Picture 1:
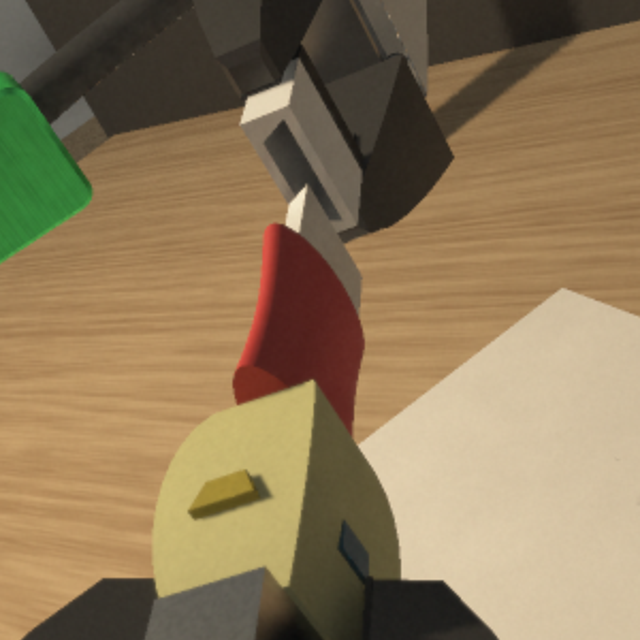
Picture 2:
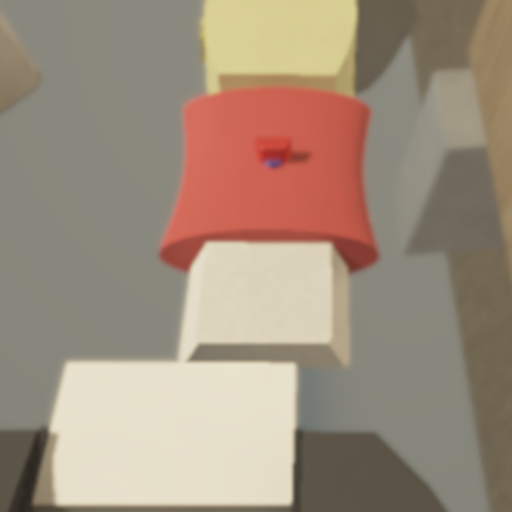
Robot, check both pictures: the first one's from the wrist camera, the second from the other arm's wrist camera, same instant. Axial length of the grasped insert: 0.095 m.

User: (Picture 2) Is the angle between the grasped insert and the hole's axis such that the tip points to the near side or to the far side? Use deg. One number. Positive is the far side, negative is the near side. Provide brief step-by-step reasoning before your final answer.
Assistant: Tip at [263, 355]
50 mm back along its center line: [279, 90]
If it were straight, that would be at [279, 90]
The difference has a component of 0.0 px to the near side
At about 5.48 px/mm, that's 0.0 / 5.48 = 0.0 mm
Its back end leans asin(0.0 / 50) = 0° that way
=> 0
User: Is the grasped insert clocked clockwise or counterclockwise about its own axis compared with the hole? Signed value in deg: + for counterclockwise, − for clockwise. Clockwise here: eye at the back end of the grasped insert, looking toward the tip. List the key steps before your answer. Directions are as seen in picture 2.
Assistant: Across its tip, its midline runs from [183, 355] to [343, 355]
Matched to the hole, that would run from [183, 354] to [343, 355]
So it's rolled about 0°
=> 0
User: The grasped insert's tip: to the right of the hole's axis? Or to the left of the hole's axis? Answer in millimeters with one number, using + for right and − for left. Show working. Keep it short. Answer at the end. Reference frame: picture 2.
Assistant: Tip at [263, 355], hole at [183, 389]
Gap along the axis ≈ 5.0 mm
Pushed straight in, it lands at [261, 392]
Its miss has a component of 77.7 px right
Scale that way ≈ 9.38 px/mm
Offset = 77.7 / 9.38 = 8.3 mm
=> 8.3
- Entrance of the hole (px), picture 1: [300, 176]
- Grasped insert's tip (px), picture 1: [323, 233]
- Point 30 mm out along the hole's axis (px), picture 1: [279, 294]
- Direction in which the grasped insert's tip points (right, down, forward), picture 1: [0.00, -0.54, 0.84]
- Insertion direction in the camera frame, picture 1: [0.00, -0.54, 0.84]
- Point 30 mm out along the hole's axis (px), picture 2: [208, 201]
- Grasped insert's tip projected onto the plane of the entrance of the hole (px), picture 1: [326, 216]
